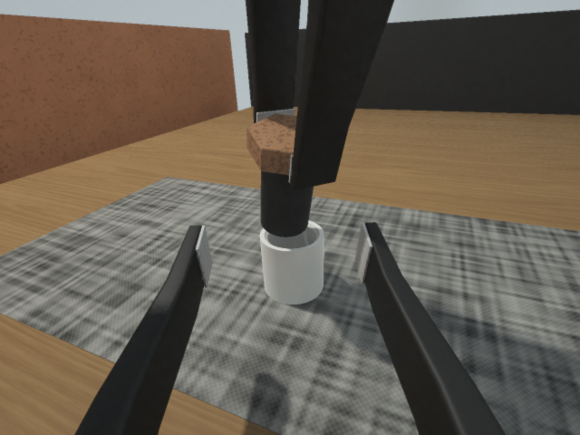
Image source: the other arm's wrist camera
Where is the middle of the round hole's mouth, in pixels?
[291, 233]

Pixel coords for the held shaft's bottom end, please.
[284, 222]

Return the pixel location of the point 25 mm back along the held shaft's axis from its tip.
[286, 189]

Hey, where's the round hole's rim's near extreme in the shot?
[292, 246]

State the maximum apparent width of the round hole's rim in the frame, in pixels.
49 px

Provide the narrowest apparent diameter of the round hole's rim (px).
25 px

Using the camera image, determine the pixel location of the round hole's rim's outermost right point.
[316, 232]

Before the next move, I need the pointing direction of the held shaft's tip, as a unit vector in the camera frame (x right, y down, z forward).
[-0.07, 0.75, 0.66]

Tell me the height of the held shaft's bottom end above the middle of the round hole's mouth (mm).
6.4 mm

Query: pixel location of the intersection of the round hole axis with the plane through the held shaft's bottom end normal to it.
[291, 224]

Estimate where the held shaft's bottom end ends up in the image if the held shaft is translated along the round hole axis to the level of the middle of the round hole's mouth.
[284, 231]

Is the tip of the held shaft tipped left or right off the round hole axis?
left

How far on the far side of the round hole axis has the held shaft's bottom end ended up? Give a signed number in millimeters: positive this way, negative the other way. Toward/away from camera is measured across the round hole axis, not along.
2.9

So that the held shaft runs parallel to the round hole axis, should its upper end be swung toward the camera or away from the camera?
away

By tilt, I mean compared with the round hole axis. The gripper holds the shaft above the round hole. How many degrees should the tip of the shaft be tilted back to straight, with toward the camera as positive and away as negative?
+14.5°

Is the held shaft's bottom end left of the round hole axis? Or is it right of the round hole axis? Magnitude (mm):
left, 4.4 mm

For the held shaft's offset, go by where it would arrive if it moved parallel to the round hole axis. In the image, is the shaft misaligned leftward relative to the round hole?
Yes
